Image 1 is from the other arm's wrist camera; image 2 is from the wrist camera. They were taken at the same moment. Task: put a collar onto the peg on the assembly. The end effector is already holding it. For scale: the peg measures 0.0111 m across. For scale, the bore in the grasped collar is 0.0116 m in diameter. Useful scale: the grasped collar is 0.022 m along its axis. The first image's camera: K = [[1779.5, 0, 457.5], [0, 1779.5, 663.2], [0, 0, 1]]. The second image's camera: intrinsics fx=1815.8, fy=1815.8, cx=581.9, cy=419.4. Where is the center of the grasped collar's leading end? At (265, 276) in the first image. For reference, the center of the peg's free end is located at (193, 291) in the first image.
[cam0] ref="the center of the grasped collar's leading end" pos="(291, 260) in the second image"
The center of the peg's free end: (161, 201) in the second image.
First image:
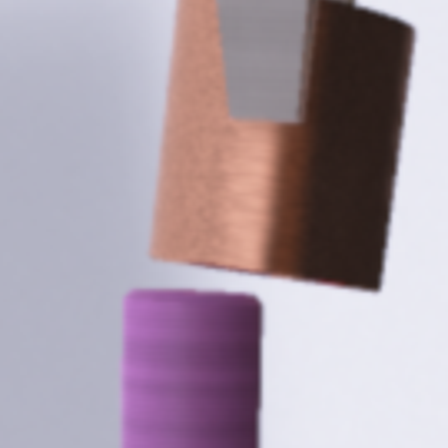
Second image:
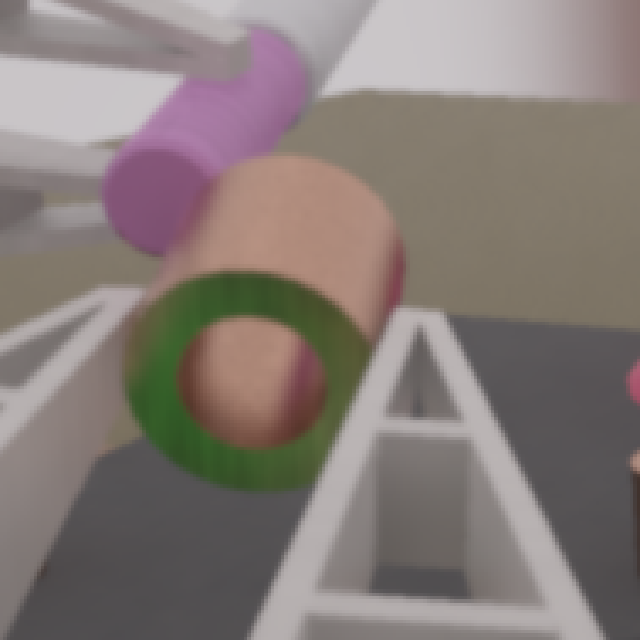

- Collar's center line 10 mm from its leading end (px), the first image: (280, 156)
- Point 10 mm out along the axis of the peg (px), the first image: (195, 160)
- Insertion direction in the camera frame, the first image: [-0.05, 0.97, 0.23]
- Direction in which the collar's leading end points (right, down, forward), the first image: [-0.15, 0.97, 0.19]
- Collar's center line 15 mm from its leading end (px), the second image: (265, 343)
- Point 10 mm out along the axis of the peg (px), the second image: (131, 241)
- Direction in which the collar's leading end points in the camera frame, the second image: [0.00, -0.52, 0.86]
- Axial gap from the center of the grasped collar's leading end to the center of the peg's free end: 1.2 mm
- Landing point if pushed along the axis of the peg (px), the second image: (294, 255)
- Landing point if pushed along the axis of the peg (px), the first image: (265, 290)

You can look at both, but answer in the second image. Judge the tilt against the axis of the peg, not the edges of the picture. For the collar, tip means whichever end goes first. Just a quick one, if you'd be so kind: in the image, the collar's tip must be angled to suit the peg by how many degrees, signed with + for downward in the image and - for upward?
+6°

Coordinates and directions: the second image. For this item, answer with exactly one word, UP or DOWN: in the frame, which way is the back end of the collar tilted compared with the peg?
DOWN

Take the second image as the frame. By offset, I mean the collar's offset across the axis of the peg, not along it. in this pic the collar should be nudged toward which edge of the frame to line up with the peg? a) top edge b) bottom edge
a

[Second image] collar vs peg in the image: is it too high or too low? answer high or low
low

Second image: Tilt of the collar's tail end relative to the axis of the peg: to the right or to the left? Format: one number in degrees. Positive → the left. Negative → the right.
-2

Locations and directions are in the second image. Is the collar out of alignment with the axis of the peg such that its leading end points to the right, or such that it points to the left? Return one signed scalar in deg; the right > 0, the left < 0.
-2
